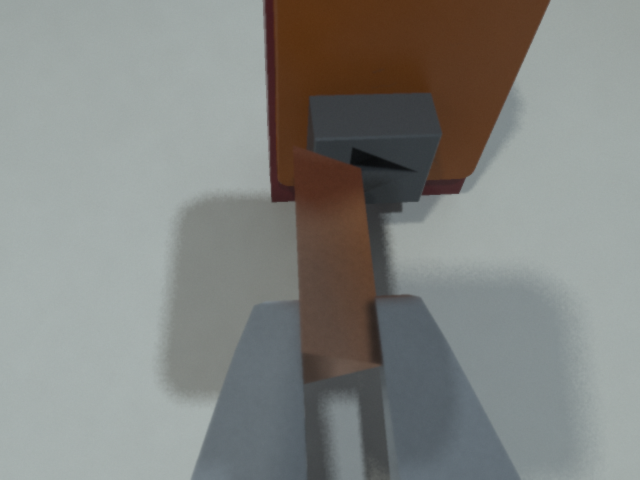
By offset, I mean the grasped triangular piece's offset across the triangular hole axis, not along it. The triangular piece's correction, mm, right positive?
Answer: 11.0 mm
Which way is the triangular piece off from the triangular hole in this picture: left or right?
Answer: left
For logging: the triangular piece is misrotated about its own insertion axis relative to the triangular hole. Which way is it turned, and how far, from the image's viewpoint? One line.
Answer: counterclockwise 3 degrees
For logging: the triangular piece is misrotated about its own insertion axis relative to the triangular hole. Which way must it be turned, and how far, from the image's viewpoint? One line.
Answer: clockwise 3 degrees
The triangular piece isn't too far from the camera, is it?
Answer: No, it isn't.
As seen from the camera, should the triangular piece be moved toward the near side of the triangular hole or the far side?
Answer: far
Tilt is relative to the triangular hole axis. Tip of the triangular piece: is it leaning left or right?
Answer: Right.
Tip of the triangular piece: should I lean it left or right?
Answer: Left.
